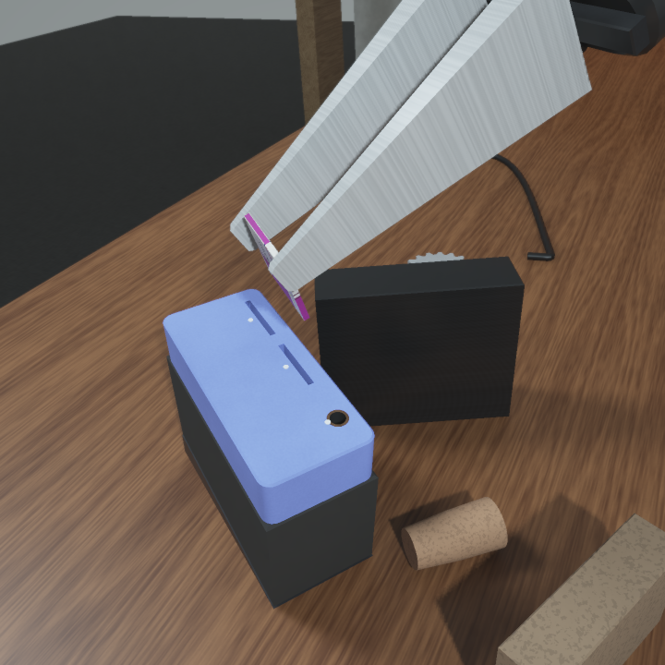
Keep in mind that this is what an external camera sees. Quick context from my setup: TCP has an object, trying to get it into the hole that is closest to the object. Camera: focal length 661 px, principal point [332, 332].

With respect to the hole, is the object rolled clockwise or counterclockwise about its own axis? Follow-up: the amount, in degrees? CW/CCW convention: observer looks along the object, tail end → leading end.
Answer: clockwise, 0.4°
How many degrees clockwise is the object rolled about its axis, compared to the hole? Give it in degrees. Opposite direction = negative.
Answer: 0.4
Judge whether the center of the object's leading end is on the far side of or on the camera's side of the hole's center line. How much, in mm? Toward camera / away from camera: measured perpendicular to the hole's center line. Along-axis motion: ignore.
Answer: camera's side, 0.7 mm
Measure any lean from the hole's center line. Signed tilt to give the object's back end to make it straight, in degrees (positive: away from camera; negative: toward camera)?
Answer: +20.0°
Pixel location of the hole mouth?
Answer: [295, 363]
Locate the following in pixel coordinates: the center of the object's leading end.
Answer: [289, 294]
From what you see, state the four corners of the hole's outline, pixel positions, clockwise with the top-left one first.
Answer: [278, 345], [283, 343], [314, 382], [308, 385]
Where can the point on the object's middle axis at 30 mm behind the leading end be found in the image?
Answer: [266, 243]
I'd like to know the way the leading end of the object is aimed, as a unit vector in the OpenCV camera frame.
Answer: [0.18, 0.47, 0.87]
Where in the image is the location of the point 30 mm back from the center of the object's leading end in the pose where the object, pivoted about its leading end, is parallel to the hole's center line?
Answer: [286, 217]
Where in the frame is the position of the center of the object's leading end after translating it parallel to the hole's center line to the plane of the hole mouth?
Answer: [292, 365]
